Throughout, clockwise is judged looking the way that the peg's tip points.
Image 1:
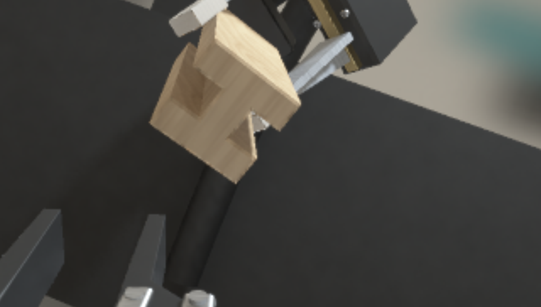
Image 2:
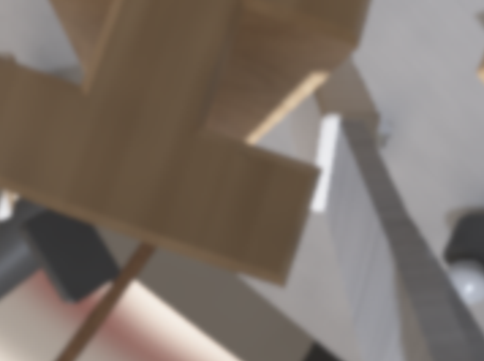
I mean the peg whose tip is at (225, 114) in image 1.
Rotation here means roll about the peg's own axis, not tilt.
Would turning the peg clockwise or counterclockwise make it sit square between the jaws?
Counterclockwise
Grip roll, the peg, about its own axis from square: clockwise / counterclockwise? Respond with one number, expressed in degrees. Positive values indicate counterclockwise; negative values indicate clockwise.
-21
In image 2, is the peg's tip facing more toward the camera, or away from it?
Away
